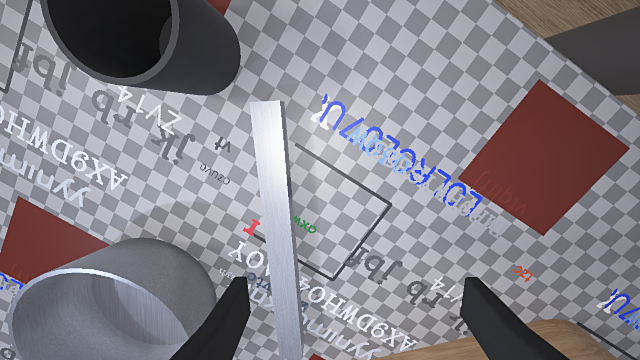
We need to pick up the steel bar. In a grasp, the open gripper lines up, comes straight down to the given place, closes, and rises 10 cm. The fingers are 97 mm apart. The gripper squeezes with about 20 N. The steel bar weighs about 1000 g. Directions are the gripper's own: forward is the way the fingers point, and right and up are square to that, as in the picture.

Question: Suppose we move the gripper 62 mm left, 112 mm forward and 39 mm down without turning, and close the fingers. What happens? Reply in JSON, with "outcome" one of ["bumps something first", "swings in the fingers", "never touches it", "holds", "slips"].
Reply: {"outcome": "holds"}

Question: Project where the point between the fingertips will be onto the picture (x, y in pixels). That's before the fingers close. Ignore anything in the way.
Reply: (275, 246)

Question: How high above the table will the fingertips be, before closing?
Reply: 15 mm

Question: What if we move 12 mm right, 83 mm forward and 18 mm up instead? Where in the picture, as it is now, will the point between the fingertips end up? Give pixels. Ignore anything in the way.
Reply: (360, 199)

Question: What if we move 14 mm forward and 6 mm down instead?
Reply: (351, 287)
